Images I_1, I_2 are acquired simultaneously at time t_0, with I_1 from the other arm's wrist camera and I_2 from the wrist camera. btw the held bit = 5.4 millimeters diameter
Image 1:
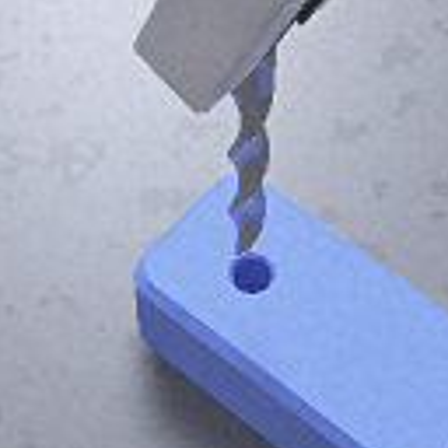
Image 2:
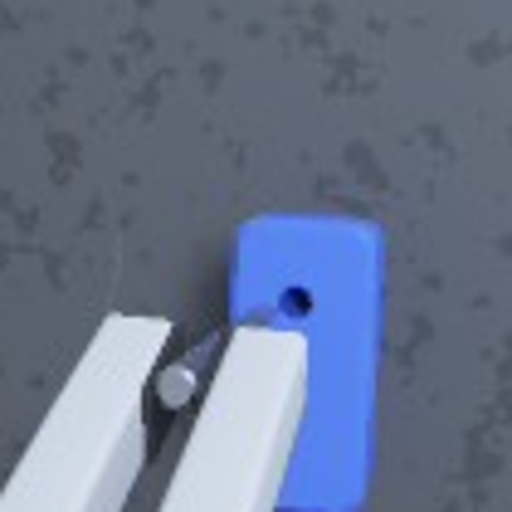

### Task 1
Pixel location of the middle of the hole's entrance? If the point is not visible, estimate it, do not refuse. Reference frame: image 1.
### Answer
[252, 274]
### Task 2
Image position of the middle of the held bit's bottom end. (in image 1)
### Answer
[244, 240]
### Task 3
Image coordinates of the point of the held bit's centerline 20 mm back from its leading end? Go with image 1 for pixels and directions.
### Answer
[248, 160]
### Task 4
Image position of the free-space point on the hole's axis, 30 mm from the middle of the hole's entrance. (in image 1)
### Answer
[258, 161]
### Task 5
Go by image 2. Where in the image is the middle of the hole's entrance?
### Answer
[294, 304]
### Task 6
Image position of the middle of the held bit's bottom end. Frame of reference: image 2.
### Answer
[267, 315]
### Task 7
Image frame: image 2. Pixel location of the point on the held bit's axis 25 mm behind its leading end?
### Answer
[239, 337]
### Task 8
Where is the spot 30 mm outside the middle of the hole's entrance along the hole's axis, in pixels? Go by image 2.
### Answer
[266, 328]
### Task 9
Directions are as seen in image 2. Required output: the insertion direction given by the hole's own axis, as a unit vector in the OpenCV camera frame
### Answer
[0.01, -0.16, 0.99]
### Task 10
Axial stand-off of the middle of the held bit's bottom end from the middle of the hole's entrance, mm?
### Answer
13.4 mm
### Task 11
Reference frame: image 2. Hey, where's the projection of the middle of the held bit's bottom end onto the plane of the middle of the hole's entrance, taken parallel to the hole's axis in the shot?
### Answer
[280, 305]
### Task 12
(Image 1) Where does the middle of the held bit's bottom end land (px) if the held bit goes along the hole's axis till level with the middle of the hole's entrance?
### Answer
[242, 287]
